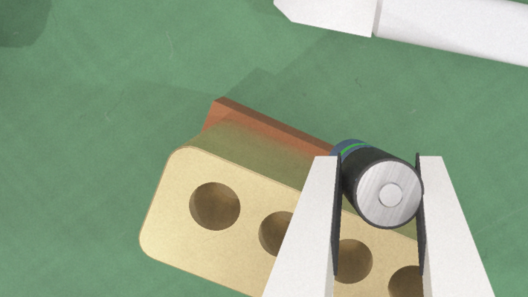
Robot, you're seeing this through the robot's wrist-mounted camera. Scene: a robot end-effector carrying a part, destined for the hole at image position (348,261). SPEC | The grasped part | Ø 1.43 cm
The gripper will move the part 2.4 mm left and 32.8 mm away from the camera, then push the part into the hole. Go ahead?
Not yet. Swing the part's back end 8° left and 5° away from the camera, pivoting on its tip. Then make that move, and push it straight in.

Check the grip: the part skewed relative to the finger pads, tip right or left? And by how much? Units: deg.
Left, 11°

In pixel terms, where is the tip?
(352, 164)

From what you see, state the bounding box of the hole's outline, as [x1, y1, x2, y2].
[324, 238, 373, 283]

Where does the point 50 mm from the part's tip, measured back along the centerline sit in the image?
(389, 194)

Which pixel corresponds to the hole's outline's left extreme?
(324, 262)

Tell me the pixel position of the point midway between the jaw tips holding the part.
(378, 170)

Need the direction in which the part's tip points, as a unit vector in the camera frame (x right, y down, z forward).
[-0.19, -0.17, 0.97]

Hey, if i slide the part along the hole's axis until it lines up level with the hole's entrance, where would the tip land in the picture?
(351, 158)

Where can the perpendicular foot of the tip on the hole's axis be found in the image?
(349, 271)

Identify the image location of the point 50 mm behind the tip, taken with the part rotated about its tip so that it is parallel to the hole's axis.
(356, 219)
